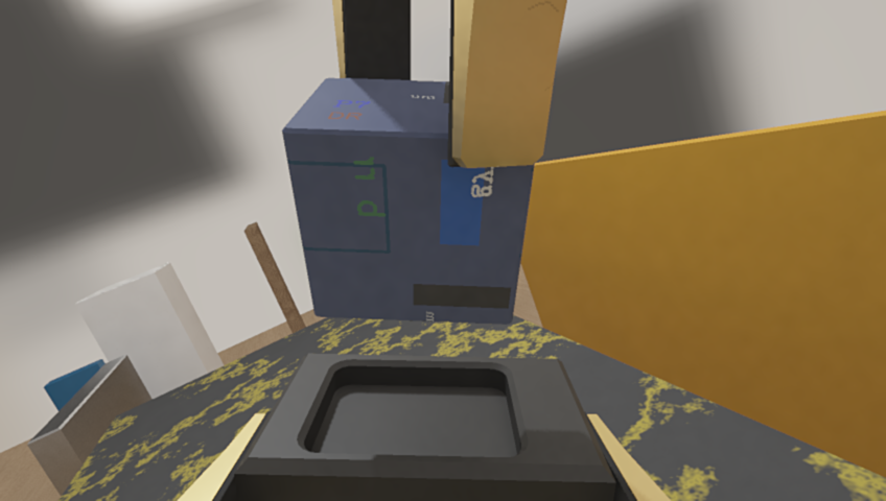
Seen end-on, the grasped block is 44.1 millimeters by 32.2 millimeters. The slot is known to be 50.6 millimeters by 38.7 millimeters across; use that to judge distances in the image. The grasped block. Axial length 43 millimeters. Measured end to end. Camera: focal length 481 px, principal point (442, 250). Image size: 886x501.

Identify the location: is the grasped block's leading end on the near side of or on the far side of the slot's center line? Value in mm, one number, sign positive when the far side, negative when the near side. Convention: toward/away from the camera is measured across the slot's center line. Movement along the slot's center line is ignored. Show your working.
Leading end at (418, 277), slot at (416, 400)
Gap along the axis ≈ 33.1 mm
Pushed straight in, it lands at (418, 394)
Its miss has a component of 5.7 px to the far side
Scale that way ≈ 2.17 px/mm
Offset = 5.7 / 2.17 = 2.6 mm
Answer: 2.6
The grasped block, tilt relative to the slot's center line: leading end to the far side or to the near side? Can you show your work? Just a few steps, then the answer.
If it were straight, the grasped block would be seen about 70° from end-on
It's seen about 52° from end-on
Its tail end leans 70 - 52 = 18° to the near side, so its leading end points to the far side
Answer: far side
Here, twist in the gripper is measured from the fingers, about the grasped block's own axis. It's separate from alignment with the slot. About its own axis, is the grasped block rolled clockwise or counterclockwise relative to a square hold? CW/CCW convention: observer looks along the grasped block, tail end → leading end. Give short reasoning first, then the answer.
Across its leading end, its midline runs from (332, 274) to (504, 281)
Square in the fingers, that would run from (335, 306) to (488, 253)
So it's rolled about 33° clockwise
Answer: clockwise
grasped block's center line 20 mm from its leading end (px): (417, 207)
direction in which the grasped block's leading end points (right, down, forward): [-0.02, 0.82, 0.57]
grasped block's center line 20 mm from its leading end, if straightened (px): (418, 197)
